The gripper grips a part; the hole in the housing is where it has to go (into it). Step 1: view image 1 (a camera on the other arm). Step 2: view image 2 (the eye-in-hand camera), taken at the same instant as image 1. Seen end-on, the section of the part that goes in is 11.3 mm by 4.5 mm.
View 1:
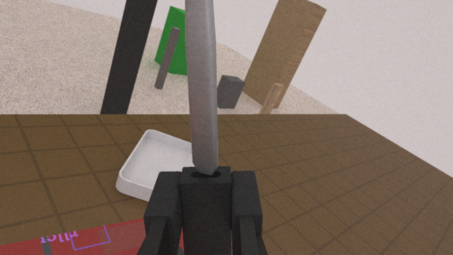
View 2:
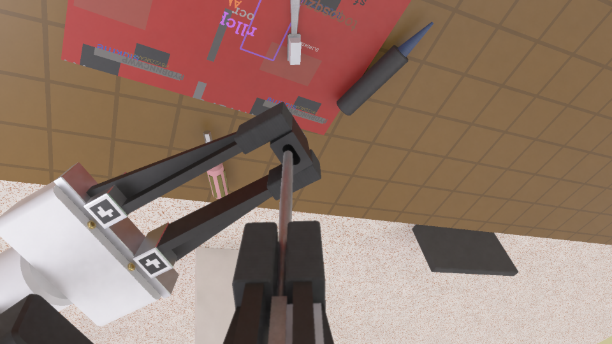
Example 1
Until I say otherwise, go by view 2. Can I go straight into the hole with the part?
No. Swing the part's rear end 3 deg to the right, pivoting on its leading end. Turn it 29 deg anticlockwise, as seen from its rear end. Move the part 0.0017 m to the right and 0.0007 m nearer to the camera. Then slide it straight in.
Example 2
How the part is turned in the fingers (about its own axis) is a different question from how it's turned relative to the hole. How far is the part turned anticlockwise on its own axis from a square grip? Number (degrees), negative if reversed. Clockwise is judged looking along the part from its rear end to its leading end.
0
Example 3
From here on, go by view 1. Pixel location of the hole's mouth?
(206, 174)
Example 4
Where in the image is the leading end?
(205, 172)
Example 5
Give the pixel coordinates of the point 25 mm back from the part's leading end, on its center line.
(203, 115)
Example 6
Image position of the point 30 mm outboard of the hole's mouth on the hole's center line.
(203, 105)
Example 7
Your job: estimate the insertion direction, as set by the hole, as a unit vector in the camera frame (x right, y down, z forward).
[0.00, 0.94, 0.35]
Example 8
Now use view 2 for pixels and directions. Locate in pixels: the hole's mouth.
(291, 154)
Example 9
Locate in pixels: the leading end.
(288, 157)
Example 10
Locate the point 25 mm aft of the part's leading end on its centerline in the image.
(287, 180)
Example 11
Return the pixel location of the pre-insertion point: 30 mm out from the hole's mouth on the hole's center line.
(294, 179)
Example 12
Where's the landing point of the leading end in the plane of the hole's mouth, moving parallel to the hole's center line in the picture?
(288, 156)
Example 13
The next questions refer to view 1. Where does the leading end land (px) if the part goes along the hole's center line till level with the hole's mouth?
(205, 176)
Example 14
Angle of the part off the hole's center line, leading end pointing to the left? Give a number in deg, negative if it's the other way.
0
